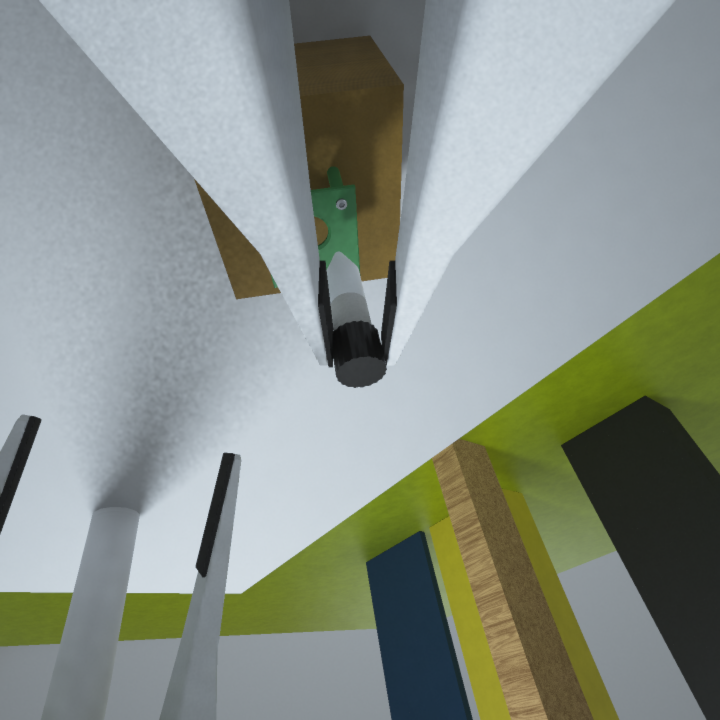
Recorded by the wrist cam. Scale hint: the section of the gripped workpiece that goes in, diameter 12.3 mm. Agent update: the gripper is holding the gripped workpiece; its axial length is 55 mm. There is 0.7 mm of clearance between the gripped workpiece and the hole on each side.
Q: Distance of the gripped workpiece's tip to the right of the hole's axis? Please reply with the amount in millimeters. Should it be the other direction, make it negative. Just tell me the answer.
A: 9
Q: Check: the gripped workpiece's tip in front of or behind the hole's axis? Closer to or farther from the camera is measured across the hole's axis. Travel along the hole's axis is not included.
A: behind
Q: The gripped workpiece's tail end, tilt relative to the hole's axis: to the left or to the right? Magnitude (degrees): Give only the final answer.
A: 1° left
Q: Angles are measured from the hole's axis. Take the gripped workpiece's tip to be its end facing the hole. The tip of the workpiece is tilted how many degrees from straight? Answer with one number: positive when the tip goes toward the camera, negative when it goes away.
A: +3°
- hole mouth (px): [310, 234]
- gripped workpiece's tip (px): [338, 254]
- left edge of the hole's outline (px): [293, 237]
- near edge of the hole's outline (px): [307, 218]
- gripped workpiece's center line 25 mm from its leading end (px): [347, 301]
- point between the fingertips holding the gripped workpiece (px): [357, 349]
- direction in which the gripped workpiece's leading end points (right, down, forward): [-0.15, -0.79, 0.59]
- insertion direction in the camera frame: [-0.16, -0.75, 0.64]
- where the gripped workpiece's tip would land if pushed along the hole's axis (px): [334, 238]
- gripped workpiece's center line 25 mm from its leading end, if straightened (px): [348, 298]
